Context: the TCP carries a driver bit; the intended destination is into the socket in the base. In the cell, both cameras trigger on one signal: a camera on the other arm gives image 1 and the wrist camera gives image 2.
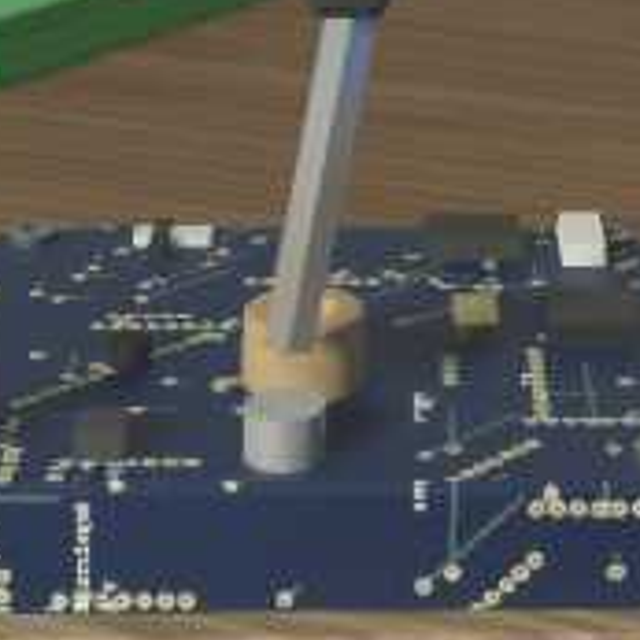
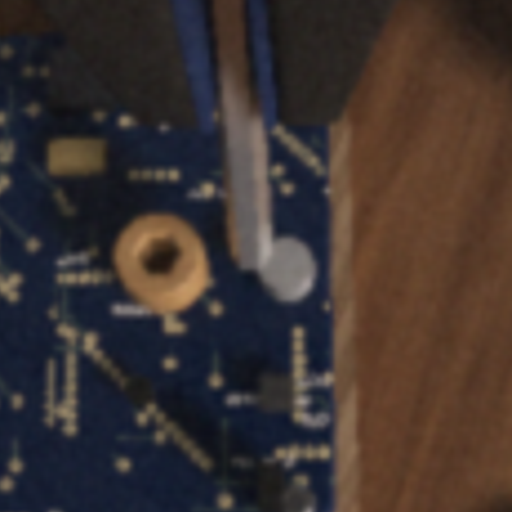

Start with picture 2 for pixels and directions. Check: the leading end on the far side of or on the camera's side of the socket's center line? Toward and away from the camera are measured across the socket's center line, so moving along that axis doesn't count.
Camera's side
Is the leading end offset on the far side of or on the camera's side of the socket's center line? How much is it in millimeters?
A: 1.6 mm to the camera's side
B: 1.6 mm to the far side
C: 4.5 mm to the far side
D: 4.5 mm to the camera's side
D
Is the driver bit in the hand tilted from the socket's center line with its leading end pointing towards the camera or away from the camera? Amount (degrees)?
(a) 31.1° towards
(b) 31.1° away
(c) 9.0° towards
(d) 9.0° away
c
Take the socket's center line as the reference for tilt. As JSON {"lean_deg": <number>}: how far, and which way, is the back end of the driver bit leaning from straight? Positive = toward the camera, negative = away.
{"lean_deg": -9.0}
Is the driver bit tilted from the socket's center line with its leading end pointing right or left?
Left
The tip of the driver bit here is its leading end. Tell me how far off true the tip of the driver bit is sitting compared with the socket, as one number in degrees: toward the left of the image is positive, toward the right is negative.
3.7°
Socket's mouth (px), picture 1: [304, 307]
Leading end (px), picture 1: [288, 344]
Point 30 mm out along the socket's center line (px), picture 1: [308, 11]
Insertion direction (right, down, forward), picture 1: [-0.04, 0.98, 0.20]
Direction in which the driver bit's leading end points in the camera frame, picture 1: [-0.21, 0.96, 0.20]
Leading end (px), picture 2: [251, 254]
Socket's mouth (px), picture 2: [157, 254]
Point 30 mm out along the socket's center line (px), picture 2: [120, 164]
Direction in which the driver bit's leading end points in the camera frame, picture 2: [-0.01, 0.40, 0.92]
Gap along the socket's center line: 1.6 mm
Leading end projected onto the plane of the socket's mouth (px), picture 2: [252, 258]
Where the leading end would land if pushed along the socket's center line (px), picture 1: [288, 360]
